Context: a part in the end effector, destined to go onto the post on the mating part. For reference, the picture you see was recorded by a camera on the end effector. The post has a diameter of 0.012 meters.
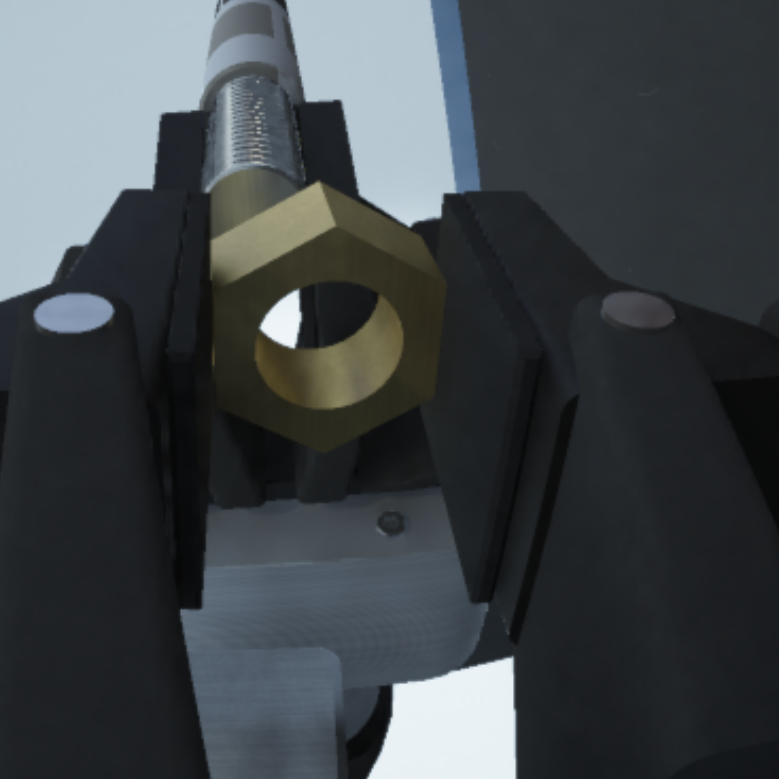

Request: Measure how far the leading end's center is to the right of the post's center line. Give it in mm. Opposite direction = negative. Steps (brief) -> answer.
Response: Leading end at x=314, y=291, post at x=253, y=217
Gap along the axis ≈ 11.9 mm
Pushed straight on, it lands at x=307, y=237
Its miss has a component of 52.1 px right
Scale that way ≈ 9.64 px/mm
Offset = 52.1 / 9.64 = 5.4 mm
Answer: +5.4

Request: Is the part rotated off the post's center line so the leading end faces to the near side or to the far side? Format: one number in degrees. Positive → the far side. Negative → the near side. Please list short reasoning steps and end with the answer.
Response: If it were straight, the part would be seen about 29° from end-on
It's seen about 28° from end-on
Its rear end leans 29 - 28 = 1° to the near side, so its leading end points to the far side
Answer: +1

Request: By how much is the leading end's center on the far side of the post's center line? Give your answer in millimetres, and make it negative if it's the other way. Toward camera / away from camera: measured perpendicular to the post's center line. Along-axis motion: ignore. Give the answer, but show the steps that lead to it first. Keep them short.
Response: Leading end at x=314, y=291, post at x=253, y=217
Gap along the axis ≈ 11.9 mm
Pushed straight on, it lands at x=307, y=237
Its miss has a component of 23.5 px to the far side
Scale that way ≈ 8.76 px/mm
Offset = 23.5 / 8.76 = 2.7 mm
Answer: +2.7

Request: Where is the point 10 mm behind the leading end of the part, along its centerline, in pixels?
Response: x=329, y=346

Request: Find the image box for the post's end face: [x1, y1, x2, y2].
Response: [198, 165, 309, 267]

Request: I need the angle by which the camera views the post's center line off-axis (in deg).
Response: 24°

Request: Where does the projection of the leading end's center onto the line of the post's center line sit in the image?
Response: x=254, y=270
